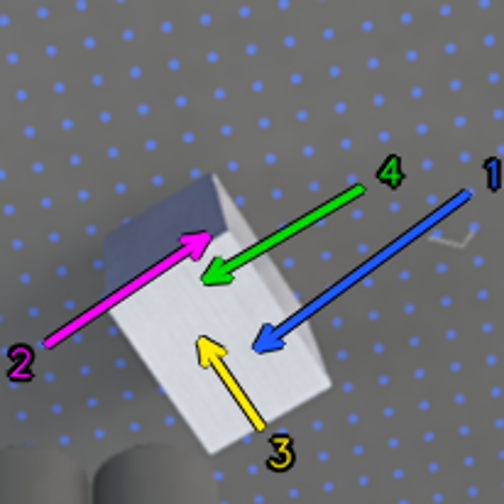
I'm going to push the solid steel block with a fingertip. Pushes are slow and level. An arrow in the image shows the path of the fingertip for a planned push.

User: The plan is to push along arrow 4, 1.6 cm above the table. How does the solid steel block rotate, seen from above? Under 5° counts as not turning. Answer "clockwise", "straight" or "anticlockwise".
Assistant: anticlockwise
